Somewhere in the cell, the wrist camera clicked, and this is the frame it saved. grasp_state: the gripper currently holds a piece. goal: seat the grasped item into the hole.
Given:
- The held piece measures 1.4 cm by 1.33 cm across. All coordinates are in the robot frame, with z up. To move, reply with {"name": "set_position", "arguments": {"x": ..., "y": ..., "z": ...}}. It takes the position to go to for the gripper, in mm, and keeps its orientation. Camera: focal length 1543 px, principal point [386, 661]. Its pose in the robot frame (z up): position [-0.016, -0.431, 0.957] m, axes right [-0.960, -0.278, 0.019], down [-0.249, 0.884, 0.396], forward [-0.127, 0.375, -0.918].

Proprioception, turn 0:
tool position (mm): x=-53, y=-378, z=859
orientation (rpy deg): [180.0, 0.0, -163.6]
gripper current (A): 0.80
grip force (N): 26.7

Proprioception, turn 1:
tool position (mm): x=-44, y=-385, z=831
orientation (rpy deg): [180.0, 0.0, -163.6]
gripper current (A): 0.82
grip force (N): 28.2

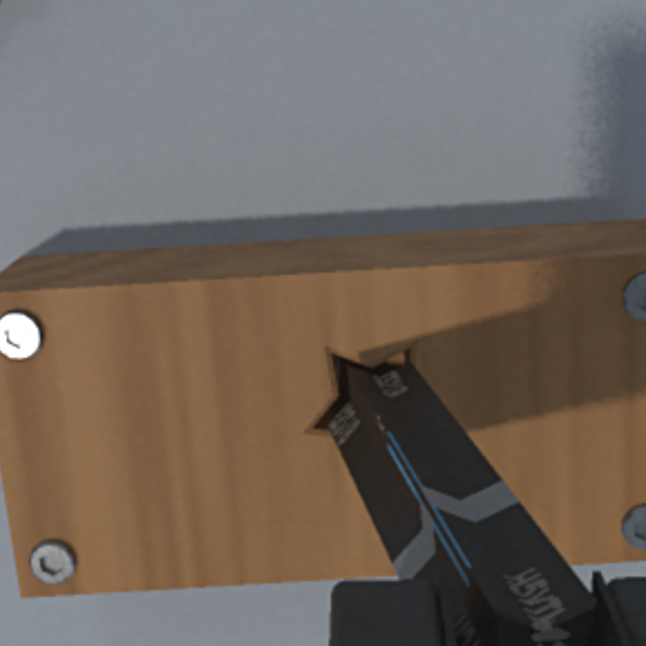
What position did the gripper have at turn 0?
x=-53, y=-378, z=859
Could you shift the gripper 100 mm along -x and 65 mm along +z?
{"name": "set_position", "arguments": {"x": -144, "y": -385, "z": 896}}
